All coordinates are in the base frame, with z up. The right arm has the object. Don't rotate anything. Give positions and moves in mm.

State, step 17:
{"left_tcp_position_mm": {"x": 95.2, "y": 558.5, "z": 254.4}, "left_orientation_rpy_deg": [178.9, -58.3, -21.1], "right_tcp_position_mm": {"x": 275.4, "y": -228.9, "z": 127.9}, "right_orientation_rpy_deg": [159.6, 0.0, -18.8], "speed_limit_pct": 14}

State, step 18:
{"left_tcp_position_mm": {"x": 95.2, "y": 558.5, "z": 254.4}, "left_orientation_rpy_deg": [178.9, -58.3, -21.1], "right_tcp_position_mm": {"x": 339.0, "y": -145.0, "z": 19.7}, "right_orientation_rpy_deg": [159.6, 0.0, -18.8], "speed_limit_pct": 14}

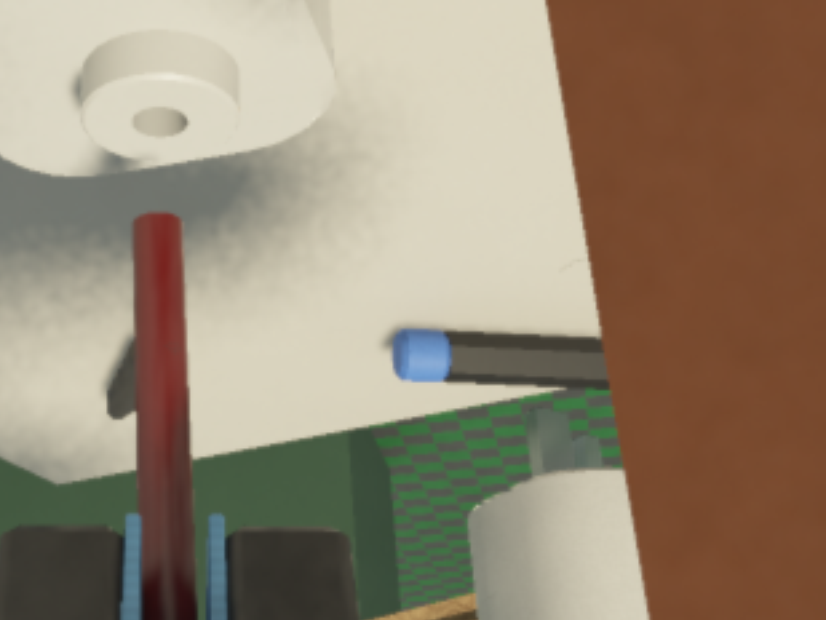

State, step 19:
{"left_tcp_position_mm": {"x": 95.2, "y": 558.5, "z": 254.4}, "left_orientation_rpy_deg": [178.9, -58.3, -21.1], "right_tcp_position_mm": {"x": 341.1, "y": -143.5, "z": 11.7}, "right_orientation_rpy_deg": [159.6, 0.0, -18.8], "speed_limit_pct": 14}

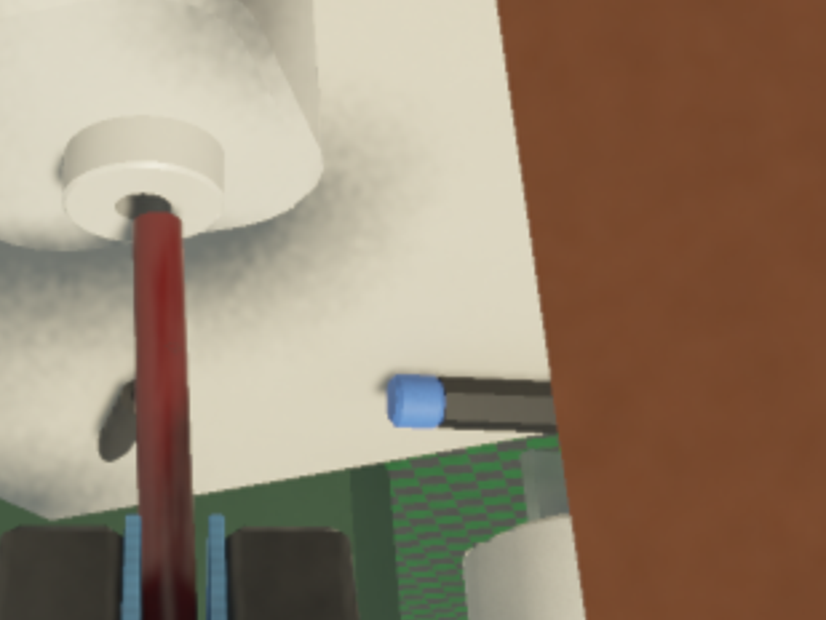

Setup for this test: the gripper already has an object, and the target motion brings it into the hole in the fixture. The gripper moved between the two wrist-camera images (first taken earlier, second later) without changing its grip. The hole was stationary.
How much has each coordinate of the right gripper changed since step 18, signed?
{"x": 2.1, "y": 1.5, "z": -8.0}
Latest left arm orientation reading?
[178.9, -58.3, -21.1]
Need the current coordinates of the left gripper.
{"x": 95.2, "y": 558.5, "z": 254.4}
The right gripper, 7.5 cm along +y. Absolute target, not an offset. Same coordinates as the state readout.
{"x": 341.1, "y": -68.5, "z": 11.7}
